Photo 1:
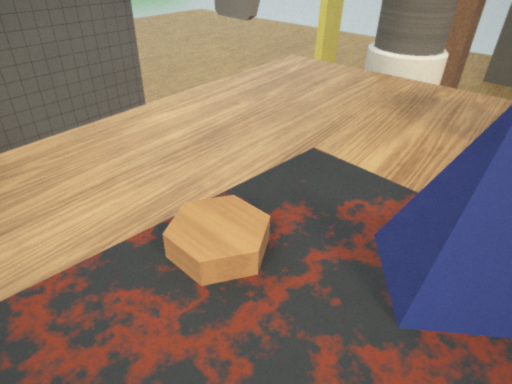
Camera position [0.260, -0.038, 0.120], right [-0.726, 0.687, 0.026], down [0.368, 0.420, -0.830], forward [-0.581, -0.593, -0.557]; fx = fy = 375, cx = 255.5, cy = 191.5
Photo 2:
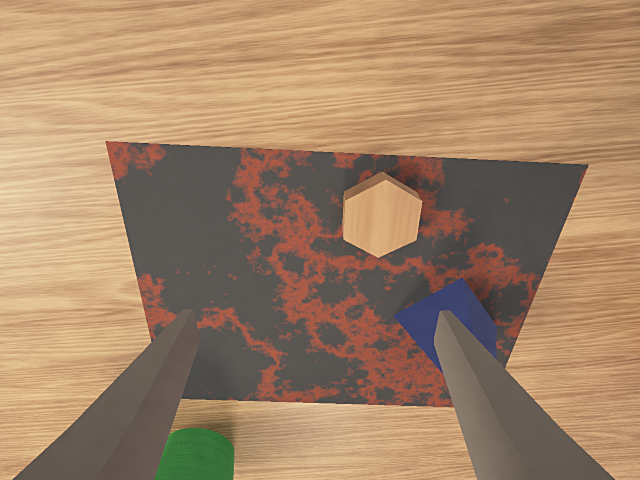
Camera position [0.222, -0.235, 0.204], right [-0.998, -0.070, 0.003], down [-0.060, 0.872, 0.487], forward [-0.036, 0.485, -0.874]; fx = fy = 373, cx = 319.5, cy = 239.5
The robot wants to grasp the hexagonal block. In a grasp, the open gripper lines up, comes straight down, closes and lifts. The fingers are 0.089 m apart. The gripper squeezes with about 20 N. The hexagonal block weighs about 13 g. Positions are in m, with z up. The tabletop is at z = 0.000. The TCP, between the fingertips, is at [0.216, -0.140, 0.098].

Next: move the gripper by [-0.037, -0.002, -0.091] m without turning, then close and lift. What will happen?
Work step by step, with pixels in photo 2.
Open fingertips: [305, 217] and [457, 218]
Their height above the table: 0.007 m
Way in: clear.
The fingers overlap it by 0.007 m from their tips.
Width at the pads: 0.042 m
Once gripped, the pads press on it head-on.
Weight: about 13 g
Center of mass: [380, 215], 0.002 m horizontally from the middle of where it's gripped
The pads can hold that.
Answer: It's held firmly, and lifts cleanly.
